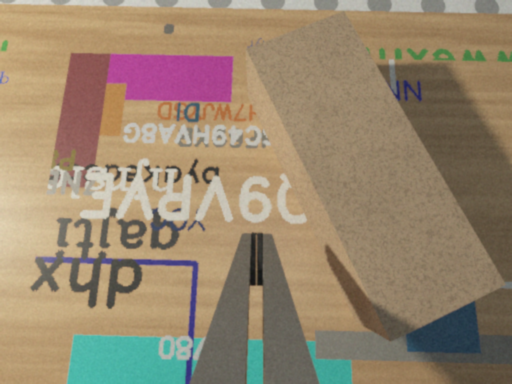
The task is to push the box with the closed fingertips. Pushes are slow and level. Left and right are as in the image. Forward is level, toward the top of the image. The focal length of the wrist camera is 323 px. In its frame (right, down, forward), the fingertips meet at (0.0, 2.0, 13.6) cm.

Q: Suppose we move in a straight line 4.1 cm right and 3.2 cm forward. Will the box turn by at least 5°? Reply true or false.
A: false

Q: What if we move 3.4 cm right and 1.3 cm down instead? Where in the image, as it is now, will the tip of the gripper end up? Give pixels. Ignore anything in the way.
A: (329, 242)

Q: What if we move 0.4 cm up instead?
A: (257, 239)
